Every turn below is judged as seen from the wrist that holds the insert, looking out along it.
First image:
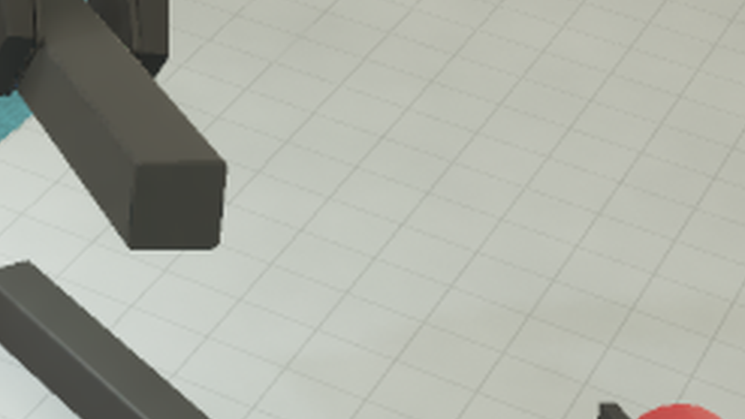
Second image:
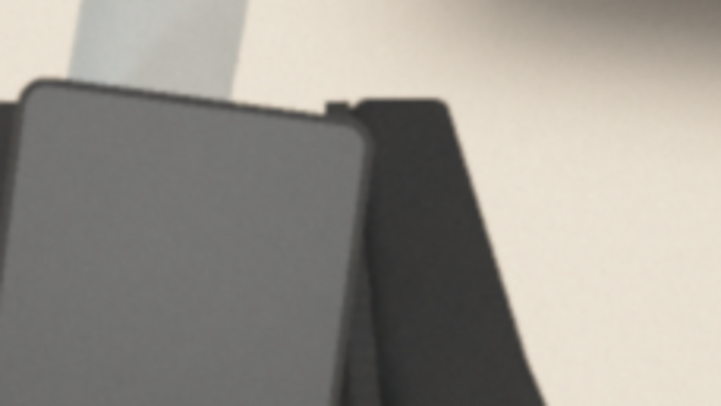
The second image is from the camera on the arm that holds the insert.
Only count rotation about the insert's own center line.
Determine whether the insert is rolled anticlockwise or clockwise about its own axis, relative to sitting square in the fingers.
clockwise

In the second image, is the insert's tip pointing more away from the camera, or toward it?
away

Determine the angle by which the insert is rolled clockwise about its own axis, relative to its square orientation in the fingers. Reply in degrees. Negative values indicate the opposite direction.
7.6
